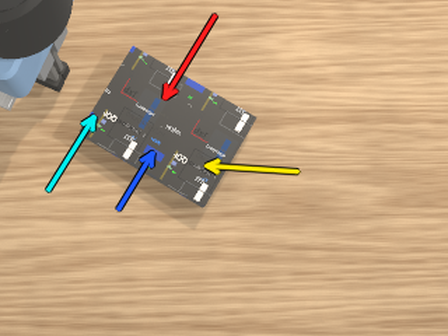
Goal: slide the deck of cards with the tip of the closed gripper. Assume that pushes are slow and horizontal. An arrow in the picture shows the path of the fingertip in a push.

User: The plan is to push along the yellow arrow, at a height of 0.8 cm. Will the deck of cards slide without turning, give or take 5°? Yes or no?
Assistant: No

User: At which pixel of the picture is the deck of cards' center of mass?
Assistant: (167, 127)

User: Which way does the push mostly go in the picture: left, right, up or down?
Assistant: left

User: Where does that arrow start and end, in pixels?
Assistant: From (297, 171) to (206, 165)
